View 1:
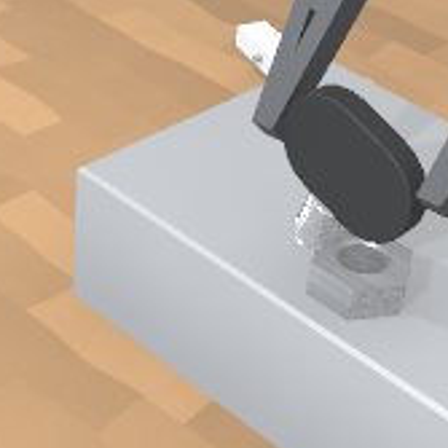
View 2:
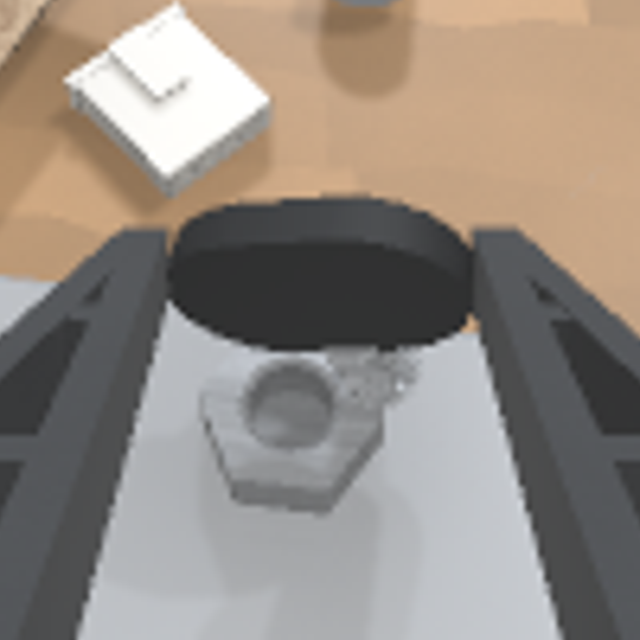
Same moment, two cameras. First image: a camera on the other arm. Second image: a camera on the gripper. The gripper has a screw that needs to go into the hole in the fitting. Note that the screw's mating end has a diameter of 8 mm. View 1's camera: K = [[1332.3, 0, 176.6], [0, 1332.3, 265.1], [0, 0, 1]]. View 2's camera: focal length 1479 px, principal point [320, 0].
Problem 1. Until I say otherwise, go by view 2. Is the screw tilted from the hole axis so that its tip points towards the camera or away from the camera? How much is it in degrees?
towards, 5 deg
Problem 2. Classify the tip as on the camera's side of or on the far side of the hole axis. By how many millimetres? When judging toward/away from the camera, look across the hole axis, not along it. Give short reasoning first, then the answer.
View 2: tip at [385, 375], hole at [291, 403]
View 1: tip at [311, 233], hole at [362, 256]
Let g be the gap along the axis, d the offset away from view 2's camera, and s the offset to the right in view 2
s ≈ 9.8 mm
In view 2 it looks 2.4 mm out along the axis: 0.37 g + 0.92 d - 0.08 s = 2.4
In view 1 it looks 2.4 mm out along the axis: 0.81 g - 0.52 d + 0.28 s = 2.4
Solving: g = 1.4 mm, d = 2.9 mm
Answer: far side, 2.9 mm
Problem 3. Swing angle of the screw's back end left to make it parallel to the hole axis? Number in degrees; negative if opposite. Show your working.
Tip at [385, 375]
30 mm back along its center line: [284, 225]
If it were straight, that would be at [396, 240]
The difference has a component of 113.0 px left
At about 11.08 px/mm, that's 113.0 / 11.08 = 10.2 mm
Its back end leans asin(10.2 / 30) = 20° that way, so its tip points right
Answer: -20
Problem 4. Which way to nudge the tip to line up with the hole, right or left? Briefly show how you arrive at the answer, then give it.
Tip at [385, 375], hole at [291, 403]
Gap along the axis ≈ 1.4 mm
Pushed straight in, it lands at [384, 381]
Its miss has a component of 93.0 px right
Scale that way ≈ 9.47 px/mm
Offset = 93.0 / 9.47 = 9.8 mm
Answer: left
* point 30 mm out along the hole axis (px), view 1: [389, 115]
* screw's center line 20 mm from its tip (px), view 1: [351, 166]
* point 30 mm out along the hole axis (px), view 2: [285, 273]
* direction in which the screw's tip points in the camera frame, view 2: [0.34, 0.63, 0.70]
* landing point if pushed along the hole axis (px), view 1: [310, 239]
